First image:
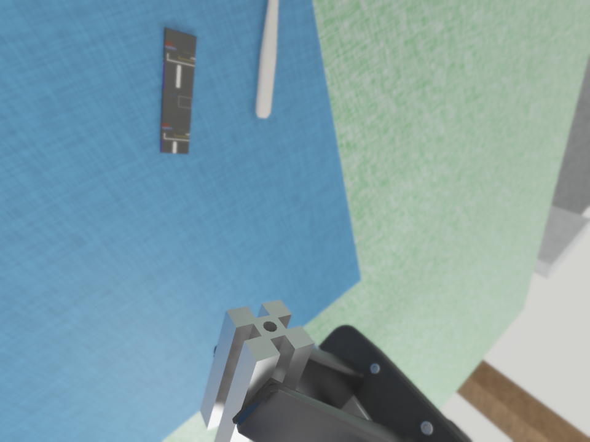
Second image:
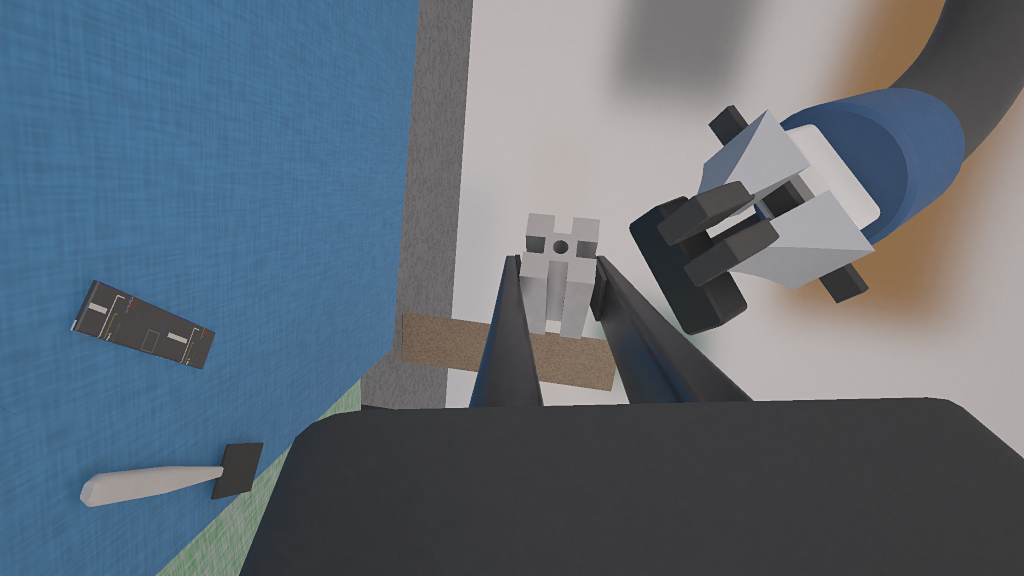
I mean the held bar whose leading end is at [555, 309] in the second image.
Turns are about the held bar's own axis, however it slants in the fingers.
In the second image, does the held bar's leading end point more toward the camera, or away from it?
away
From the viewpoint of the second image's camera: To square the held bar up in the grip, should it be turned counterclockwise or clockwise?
counterclockwise
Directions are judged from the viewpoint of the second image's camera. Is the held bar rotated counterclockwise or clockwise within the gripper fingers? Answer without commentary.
clockwise
